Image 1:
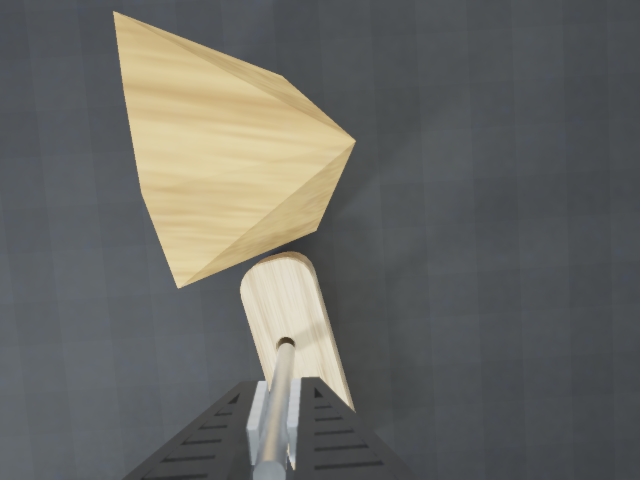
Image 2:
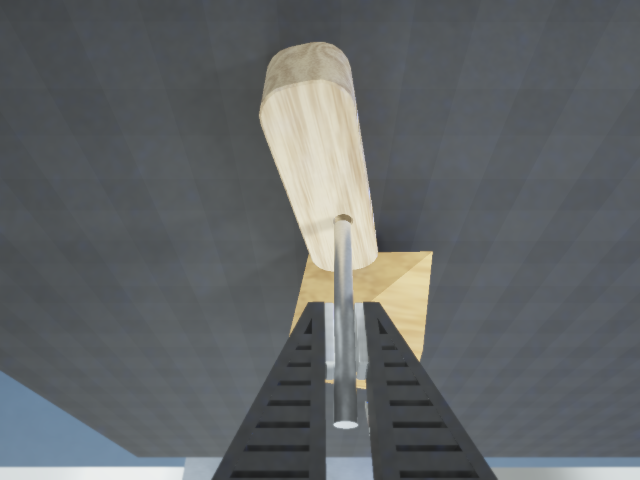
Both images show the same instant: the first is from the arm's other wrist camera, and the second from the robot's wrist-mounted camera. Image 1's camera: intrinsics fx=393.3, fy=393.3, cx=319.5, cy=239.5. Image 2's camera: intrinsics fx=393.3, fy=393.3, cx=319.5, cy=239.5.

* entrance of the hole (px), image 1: (286, 346)
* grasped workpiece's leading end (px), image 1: (286, 351)
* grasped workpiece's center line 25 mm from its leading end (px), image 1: (282, 384)
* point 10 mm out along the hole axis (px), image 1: (283, 356)
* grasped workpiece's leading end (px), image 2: (342, 226)
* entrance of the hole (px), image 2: (343, 221)
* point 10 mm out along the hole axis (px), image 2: (344, 244)
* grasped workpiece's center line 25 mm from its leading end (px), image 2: (343, 290)
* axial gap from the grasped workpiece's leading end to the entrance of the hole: 3.0 mm
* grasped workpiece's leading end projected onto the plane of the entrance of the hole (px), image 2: (342, 219)
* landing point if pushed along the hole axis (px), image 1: (287, 348)

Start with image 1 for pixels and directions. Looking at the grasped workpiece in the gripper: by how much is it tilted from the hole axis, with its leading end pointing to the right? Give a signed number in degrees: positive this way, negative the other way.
-1.3

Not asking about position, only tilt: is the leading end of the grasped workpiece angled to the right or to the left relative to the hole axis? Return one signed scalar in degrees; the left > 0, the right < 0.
1.3

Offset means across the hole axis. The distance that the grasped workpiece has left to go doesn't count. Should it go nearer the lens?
Yes

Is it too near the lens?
No

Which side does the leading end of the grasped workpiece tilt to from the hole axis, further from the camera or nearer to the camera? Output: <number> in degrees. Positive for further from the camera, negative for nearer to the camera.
0.5

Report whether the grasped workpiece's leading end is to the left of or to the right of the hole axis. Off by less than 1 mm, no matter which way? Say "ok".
ok
